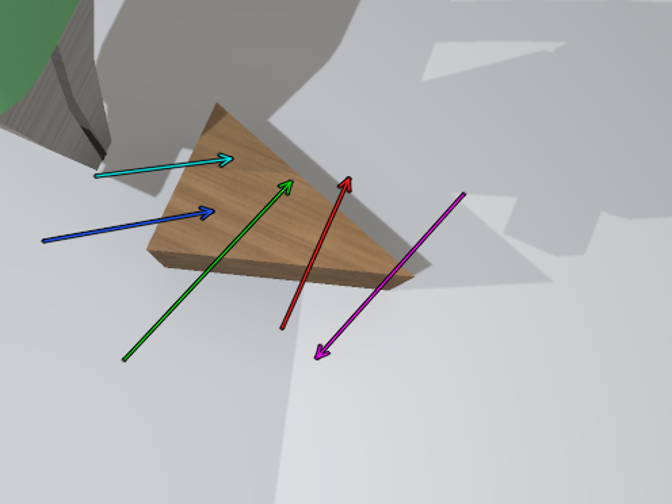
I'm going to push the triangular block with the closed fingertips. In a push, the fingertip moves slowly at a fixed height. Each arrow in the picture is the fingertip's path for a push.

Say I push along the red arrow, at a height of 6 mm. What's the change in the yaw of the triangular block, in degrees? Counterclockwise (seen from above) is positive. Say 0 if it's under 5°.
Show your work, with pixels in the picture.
The push goes from (282, 328) to (348, 178).
In the picture, it goes mostly up.
The center of mass is at (258, 221). Projected to the push's height, it's at (258, 229).
The push's line passes right of the center of mass.
Pushing up, right of the center of mass, turns it counterclockwise.
Answer: 56
